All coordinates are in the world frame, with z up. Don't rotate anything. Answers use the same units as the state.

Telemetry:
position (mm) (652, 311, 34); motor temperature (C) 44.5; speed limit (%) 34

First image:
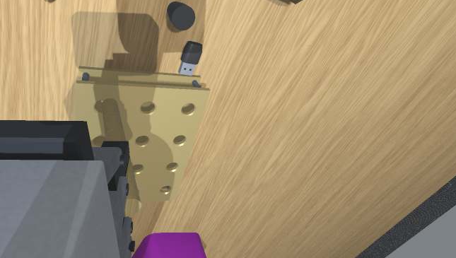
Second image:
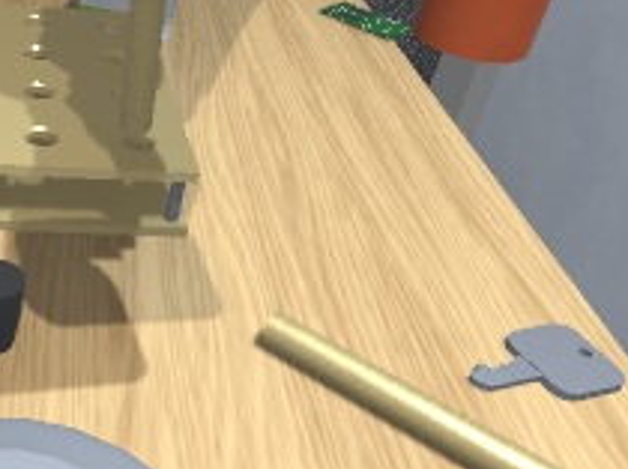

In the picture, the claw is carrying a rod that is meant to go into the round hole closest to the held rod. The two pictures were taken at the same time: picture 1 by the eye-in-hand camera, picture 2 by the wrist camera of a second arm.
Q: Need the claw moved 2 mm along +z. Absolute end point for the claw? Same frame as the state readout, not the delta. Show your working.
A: Now at (652, 311, 34)
Move by (0, 0, 2)
x: 652 + 0 = 652
y: 311 + 0 = 311
z: 34 + 2 = 36
So: (652, 311, 36)

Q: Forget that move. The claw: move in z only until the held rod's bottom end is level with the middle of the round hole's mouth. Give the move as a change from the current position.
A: (0, 0, -13)
